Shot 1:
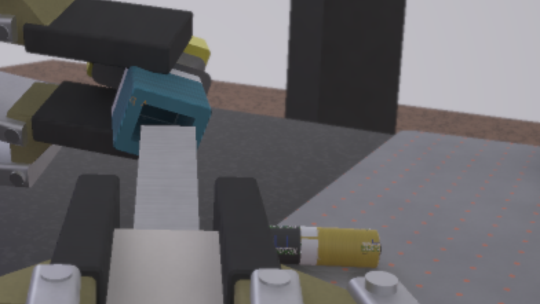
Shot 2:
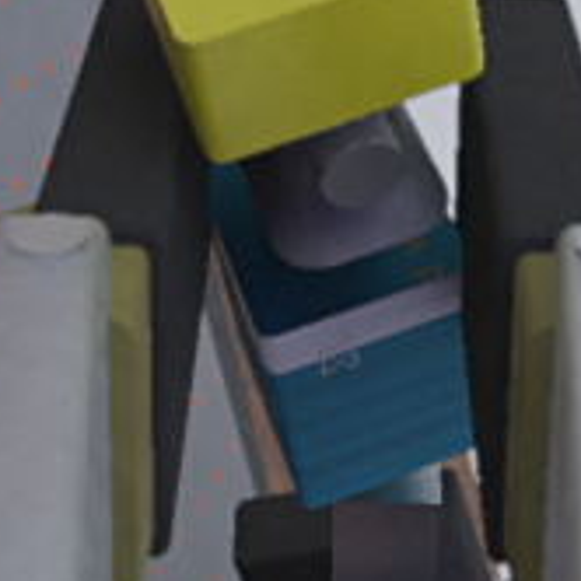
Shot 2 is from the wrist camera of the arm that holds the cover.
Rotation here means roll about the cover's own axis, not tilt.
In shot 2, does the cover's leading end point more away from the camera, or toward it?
Away
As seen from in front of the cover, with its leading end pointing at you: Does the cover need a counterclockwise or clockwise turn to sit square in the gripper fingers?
Counterclockwise
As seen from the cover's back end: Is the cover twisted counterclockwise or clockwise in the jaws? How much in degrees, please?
Counterclockwise, 19 degrees
